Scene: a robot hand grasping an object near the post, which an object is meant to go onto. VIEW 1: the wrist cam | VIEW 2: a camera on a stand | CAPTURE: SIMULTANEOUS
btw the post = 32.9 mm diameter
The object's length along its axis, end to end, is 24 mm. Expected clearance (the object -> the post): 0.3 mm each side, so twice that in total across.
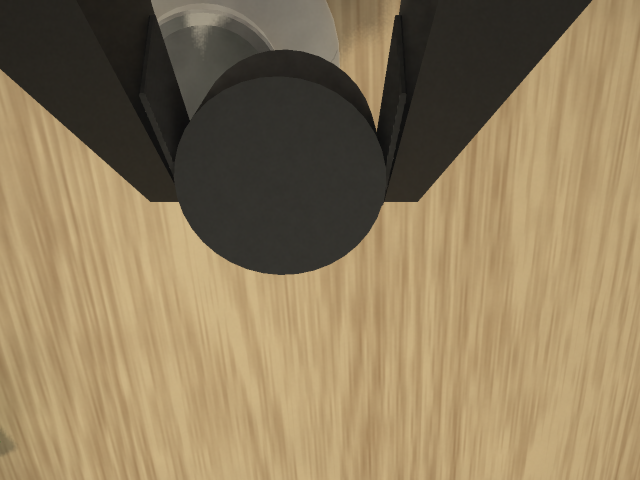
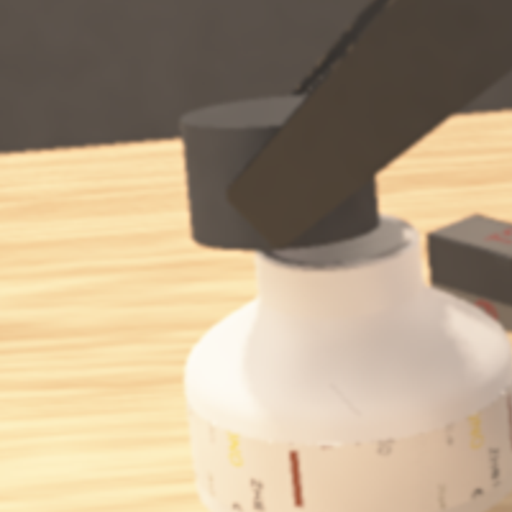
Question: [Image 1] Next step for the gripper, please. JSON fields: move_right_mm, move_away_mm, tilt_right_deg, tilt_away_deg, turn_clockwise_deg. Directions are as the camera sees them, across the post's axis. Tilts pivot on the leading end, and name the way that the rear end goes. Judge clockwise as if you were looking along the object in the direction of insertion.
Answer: {"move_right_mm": -14.0, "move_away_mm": -10.7, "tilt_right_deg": 9, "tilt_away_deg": 1, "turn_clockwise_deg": 0}
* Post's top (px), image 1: (207, 93)
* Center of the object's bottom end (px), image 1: (286, 140)
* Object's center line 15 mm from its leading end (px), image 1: (282, 165)
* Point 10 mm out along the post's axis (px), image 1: (207, 105)
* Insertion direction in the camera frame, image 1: [-0.15, -0.44, 0.88]
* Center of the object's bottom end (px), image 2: (285, 231)
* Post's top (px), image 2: (336, 238)
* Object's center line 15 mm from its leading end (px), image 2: (278, 155)
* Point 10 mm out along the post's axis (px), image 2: (331, 190)
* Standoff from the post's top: 7.6 mm
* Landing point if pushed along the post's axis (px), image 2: (289, 268)
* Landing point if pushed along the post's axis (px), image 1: (282, 129)
